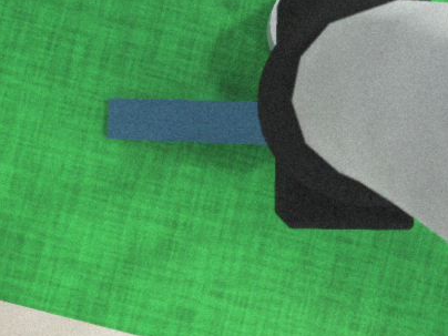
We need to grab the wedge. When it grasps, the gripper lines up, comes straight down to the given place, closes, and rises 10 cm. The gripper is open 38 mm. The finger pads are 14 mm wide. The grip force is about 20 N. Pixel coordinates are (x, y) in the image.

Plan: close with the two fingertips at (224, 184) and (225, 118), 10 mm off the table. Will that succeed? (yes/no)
no
